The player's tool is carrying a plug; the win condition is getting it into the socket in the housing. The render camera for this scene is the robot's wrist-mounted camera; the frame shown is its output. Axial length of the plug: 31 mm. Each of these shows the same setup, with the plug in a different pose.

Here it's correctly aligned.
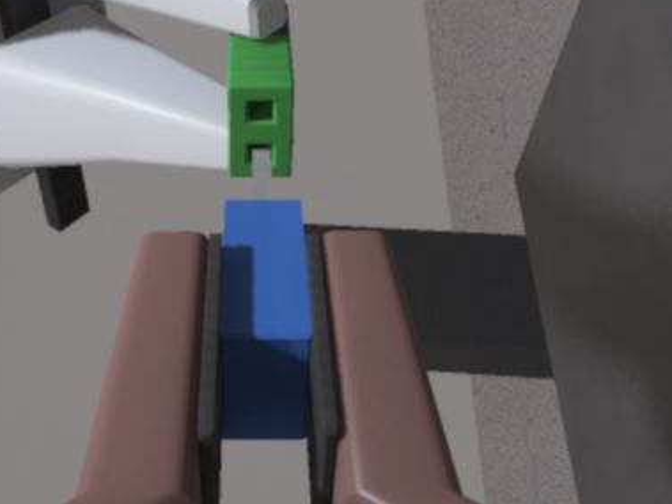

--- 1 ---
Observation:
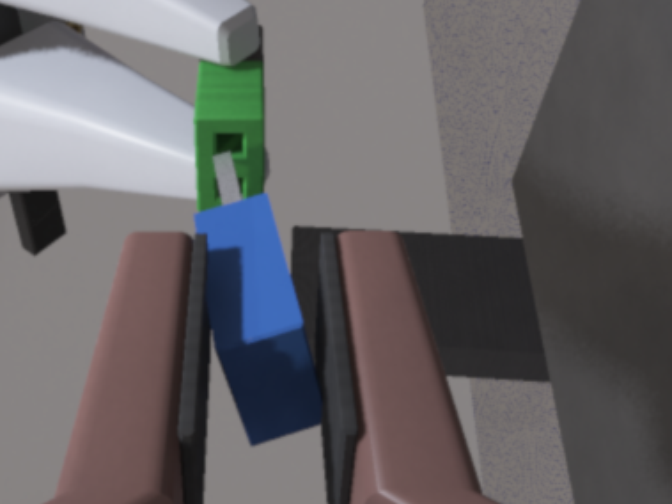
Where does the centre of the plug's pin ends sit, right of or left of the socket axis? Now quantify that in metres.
0.0000 m

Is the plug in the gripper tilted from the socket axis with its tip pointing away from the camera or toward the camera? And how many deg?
away, 1 degree

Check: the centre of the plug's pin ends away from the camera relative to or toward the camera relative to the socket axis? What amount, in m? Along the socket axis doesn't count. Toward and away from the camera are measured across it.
away, 0.0006 m

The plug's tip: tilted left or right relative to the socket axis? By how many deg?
left, 10 degrees

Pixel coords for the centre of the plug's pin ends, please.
(229, 181)

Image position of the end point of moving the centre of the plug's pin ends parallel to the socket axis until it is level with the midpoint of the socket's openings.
(230, 171)

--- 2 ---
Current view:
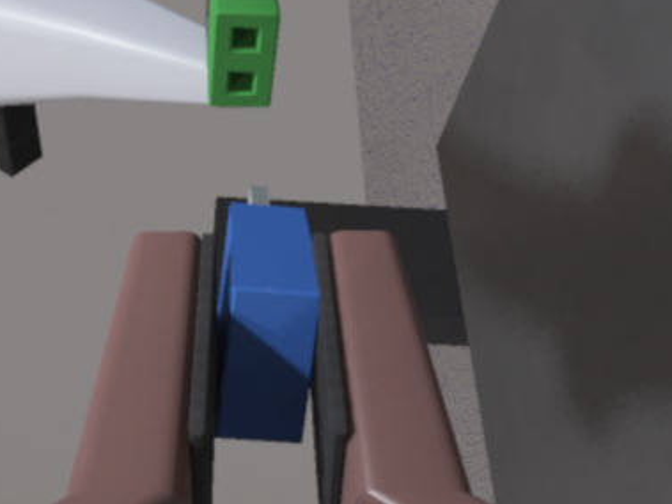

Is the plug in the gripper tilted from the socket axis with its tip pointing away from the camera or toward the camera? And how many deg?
away, 20 degrees

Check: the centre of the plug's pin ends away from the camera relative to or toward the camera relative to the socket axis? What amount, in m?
away, 0.0146 m

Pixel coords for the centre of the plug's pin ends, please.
(254, 221)

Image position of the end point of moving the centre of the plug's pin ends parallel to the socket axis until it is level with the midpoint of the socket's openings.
(246, 137)

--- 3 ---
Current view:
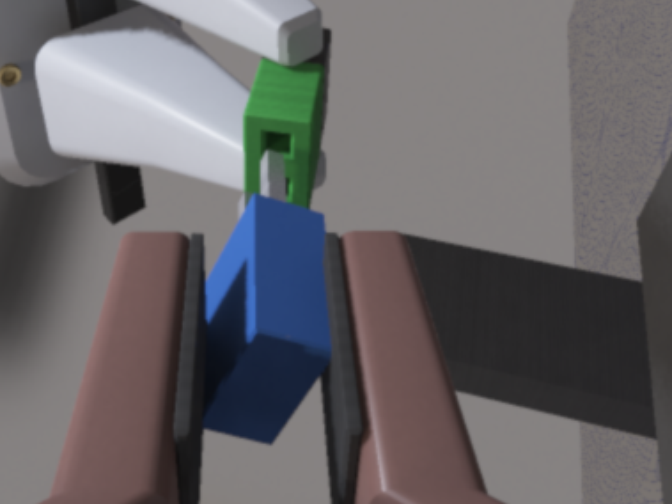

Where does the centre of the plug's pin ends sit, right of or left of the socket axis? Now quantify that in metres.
left, 0.0017 m

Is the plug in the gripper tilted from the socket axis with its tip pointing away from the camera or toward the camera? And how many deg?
away, 2 degrees

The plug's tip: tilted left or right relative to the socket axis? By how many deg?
left, 11 degrees

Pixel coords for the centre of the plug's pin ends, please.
(260, 179)

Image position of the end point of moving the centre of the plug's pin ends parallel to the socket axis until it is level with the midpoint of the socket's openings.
(264, 164)

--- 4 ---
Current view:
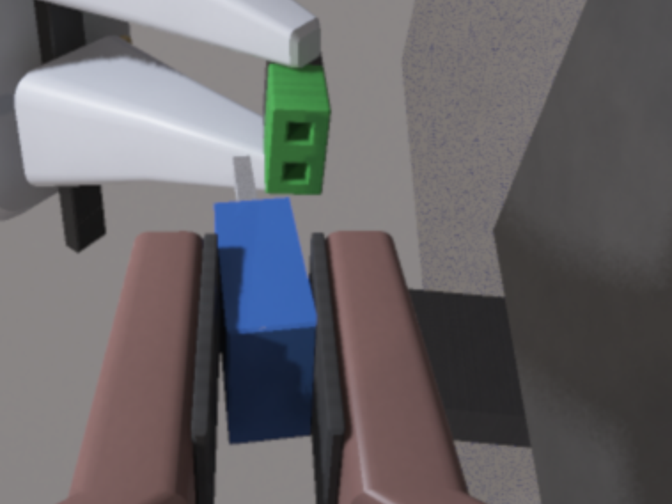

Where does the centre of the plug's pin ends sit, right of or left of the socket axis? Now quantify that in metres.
left, 0.0086 m

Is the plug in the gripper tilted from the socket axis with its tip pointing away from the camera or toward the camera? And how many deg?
toward, 1 degree

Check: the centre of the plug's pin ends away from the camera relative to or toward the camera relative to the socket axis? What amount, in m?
toward, 0.0089 m

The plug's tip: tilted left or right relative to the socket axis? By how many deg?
left, 6 degrees

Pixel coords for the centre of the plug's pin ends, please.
(241, 186)

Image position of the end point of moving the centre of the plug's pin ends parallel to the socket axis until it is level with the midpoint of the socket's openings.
(242, 110)

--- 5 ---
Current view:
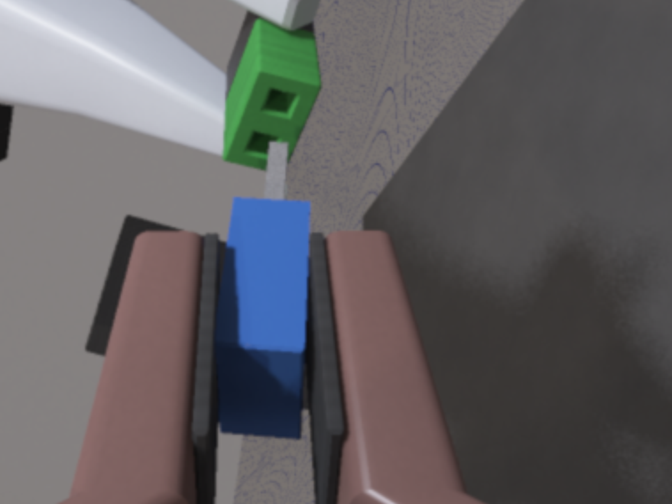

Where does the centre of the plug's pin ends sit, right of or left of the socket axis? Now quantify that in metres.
right, 0.0008 m

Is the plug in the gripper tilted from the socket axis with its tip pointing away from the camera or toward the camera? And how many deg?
toward, 5 degrees

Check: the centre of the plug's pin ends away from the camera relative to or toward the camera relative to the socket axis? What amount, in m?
away, 0.0017 m

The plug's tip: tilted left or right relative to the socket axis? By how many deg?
right, 6 degrees

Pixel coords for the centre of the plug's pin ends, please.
(278, 170)

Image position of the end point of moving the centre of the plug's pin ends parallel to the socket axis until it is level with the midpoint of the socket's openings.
(277, 134)

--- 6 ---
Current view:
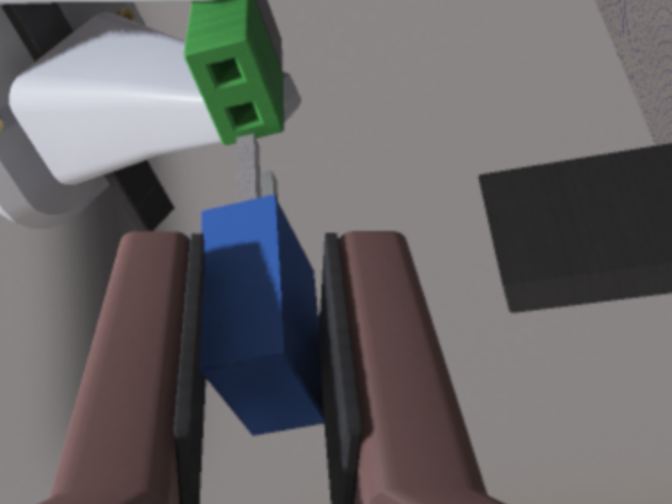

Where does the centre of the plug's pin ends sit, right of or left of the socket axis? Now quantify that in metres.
right, 0.0033 m

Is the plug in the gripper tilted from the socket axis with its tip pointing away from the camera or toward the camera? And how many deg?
toward, 9 degrees

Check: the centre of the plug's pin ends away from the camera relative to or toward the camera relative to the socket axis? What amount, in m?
away, 0.0043 m

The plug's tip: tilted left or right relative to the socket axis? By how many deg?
left, 3 degrees

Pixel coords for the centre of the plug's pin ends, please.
(257, 159)

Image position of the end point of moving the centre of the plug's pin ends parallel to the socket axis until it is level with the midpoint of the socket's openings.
(257, 119)

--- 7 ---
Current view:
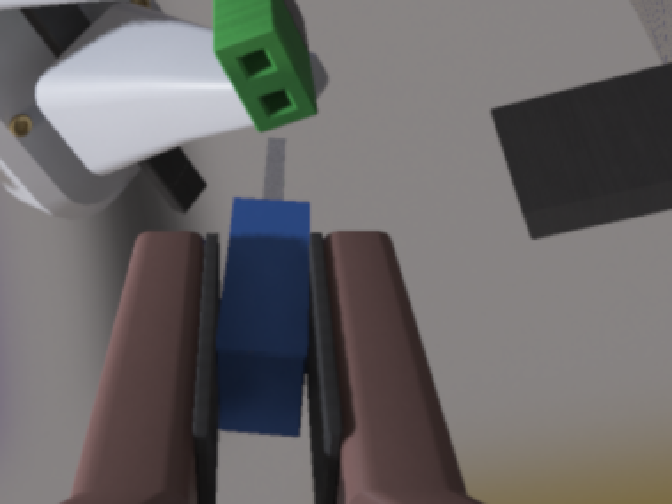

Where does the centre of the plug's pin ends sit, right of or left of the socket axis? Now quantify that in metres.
right, 0.0004 m

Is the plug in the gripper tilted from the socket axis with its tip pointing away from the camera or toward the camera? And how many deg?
toward, 3 degrees

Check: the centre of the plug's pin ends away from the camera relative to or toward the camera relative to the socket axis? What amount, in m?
away, 0.0057 m

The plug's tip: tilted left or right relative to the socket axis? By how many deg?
right, 7 degrees

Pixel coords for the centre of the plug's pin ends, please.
(276, 164)

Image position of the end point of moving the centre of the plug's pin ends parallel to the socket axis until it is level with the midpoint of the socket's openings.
(272, 113)
